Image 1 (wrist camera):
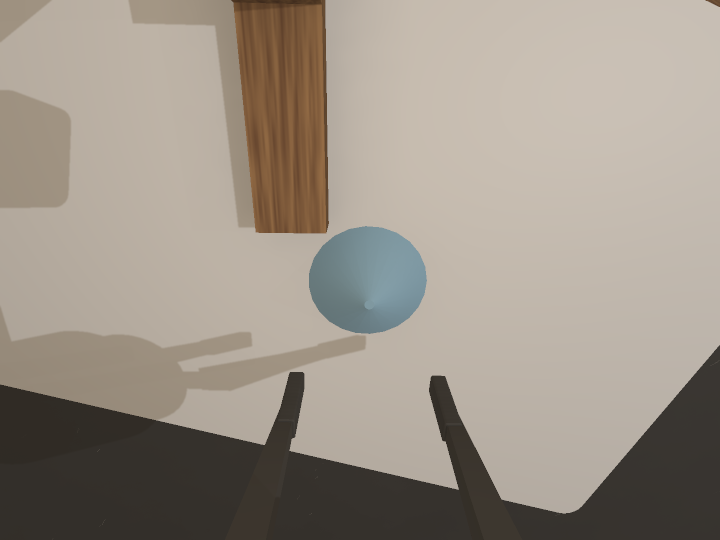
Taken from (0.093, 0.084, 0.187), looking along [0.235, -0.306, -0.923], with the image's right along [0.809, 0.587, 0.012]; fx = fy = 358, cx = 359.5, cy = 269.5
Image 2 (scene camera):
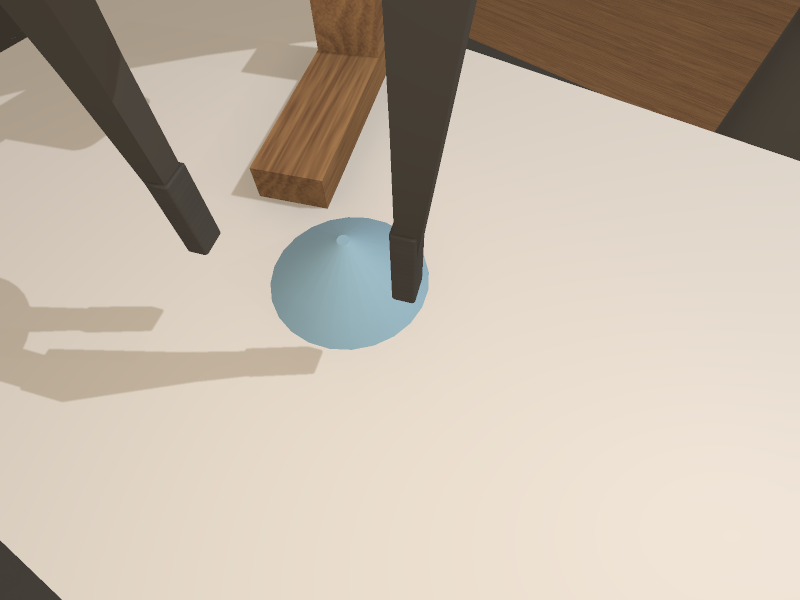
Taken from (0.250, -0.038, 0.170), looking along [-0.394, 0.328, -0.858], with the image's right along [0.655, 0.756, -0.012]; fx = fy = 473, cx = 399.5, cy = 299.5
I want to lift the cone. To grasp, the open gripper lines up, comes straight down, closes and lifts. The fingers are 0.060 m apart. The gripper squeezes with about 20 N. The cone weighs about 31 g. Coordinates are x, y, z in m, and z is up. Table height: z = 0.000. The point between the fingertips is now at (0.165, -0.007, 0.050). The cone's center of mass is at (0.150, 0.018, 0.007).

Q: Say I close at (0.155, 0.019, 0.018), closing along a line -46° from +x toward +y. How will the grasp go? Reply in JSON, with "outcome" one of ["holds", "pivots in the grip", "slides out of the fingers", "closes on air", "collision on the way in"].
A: {"outcome": "slides out of the fingers"}
